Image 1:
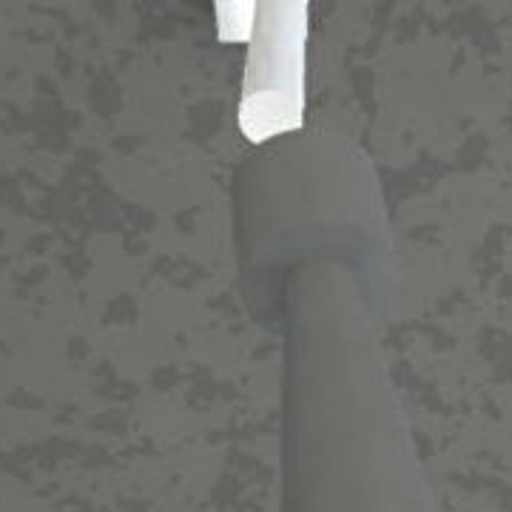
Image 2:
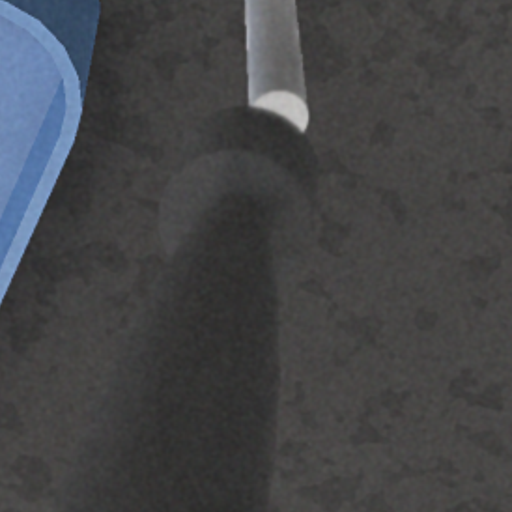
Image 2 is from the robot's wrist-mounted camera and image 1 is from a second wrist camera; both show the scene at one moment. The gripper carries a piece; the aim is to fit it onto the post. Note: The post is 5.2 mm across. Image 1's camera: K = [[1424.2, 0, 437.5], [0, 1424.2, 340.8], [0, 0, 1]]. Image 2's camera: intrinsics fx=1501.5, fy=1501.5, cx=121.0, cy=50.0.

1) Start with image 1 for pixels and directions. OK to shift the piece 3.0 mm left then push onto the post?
No. Swing the piece's tail end 7° left and 9° closer to the camera, pivoting on its leading end. Then make that move, and guide it straight on.
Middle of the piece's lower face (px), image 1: (303, 186)
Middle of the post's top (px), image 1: (270, 118)
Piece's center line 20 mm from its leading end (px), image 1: (333, 370)
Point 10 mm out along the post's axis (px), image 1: (266, 176)
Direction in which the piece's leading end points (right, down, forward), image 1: [-0.17, -0.70, 0.70]
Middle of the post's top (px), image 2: (278, 117)
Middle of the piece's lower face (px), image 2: (248, 172)
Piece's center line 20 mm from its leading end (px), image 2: (223, 269)
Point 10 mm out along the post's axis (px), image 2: (283, 173)
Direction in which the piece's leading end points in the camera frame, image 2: [0.17, -0.26, 0.95]
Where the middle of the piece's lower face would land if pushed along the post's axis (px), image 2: (246, 111)
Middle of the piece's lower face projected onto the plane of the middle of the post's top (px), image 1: (306, 122)
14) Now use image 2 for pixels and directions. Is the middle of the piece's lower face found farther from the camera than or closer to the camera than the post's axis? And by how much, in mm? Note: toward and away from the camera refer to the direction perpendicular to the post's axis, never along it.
0.7 mm closer
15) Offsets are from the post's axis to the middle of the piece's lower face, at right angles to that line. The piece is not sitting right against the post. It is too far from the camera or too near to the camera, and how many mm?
Too near to the camera, by 0.7 mm.
